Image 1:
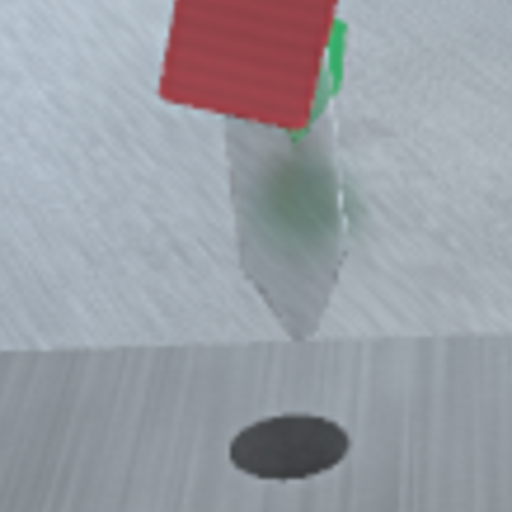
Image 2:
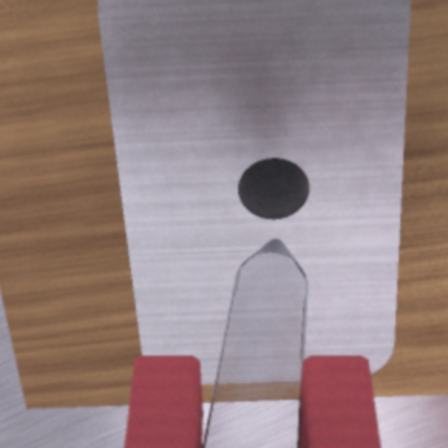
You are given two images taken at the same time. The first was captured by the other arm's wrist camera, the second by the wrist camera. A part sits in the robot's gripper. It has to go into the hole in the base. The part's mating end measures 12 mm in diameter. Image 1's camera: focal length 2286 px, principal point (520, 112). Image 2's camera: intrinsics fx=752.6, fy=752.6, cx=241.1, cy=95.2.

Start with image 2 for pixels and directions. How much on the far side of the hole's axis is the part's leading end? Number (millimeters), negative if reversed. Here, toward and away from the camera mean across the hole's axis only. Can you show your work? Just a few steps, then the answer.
Image 2: tip at (275, 245), hole at (273, 189)
Image 1: tip at (302, 333), hole at (289, 446)
Let g be the gap along the axis, d the offset away from image 2's camera, and s the offset to the right in image 2
s ≈ -0.4 mm
In image 2 it looks 9.8 mm out along the axis: 0.52 g + 0.85 d = 9.8
In image 1 it looks 12.3 mm out along the axis: 0.85 g - 0.04 d + 0.52 s = 12.3
Solving: g = 14.8 mm, d = 2.5 mm
Answer: +2.5

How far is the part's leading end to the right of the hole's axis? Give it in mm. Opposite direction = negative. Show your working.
Tip at (275, 245), hole at (273, 189)
Gap along the axis ≈ 14.8 mm
Pushed straight in, it lands at (272, 200)
Its miss has a component of 1.8 px left
Scale that way ≈ 5.19 px/mm
Offset = 1.8 / 5.19 = 0.3 mm
Answer: -0.3

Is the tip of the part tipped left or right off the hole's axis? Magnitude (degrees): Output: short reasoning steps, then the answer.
Tip at (275, 245)
30 mm back along its center line: (260, 369)
If it were straight, that would be at (284, 373)
The difference has a component of 23.6 px left
At about 7.2 px/mm, that's 23.6 / 7.2 = 3.3 mm
Its back end leans asin(3.3 / 30) = 6° that way, so its tip points right
Answer: Right, 6°
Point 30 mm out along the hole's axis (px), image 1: (271, 210)
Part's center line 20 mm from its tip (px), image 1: (284, 180)
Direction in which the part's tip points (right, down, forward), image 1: [0.05, 0.86, 0.50]
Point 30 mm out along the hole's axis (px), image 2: (281, 290)
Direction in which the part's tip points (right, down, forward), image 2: [0.11, -0.39, 0.91]
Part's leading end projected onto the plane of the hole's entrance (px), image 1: (310, 447)
